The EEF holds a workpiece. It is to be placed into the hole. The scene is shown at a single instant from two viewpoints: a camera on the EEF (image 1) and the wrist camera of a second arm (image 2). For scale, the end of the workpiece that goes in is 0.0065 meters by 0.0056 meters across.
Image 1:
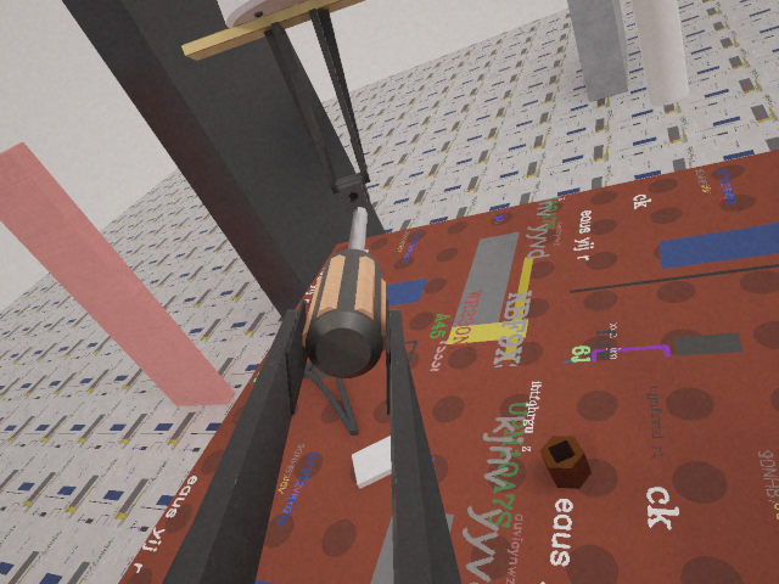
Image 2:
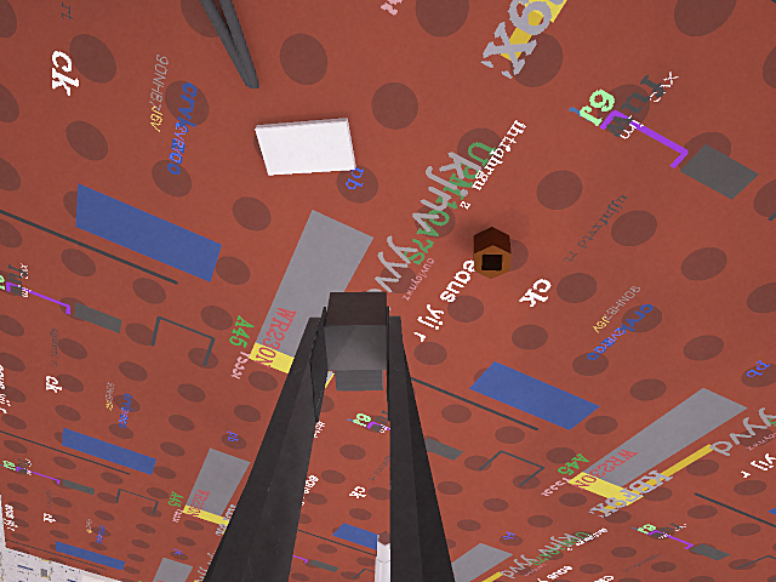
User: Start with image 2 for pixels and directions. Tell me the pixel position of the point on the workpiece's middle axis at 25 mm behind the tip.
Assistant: (383,577)
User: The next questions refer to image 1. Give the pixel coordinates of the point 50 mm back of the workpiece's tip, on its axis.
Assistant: (356,249)
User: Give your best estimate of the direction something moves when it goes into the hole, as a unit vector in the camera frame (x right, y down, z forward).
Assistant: [-0.06, -0.41, 0.91]
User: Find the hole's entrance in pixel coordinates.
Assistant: (353,197)
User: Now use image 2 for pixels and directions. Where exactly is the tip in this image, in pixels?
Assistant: (385,538)
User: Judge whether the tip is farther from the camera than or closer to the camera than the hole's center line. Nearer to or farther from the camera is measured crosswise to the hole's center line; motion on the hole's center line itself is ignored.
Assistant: Closer
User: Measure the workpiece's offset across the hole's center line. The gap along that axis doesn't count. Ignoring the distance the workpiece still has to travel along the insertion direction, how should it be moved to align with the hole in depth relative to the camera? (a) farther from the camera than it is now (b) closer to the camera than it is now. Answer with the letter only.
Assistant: a
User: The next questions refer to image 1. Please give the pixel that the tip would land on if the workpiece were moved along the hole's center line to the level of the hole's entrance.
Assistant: (358,182)
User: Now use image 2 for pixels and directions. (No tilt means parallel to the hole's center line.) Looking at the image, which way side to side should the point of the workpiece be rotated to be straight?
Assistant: Left
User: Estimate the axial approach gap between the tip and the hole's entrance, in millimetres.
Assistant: 70 mm
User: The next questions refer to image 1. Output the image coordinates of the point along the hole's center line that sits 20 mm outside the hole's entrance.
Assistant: (353,205)
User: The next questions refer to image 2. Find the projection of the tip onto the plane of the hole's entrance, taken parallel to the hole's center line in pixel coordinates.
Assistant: (380,391)
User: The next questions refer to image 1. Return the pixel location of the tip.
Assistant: (360,212)
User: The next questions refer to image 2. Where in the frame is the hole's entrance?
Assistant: (360,374)
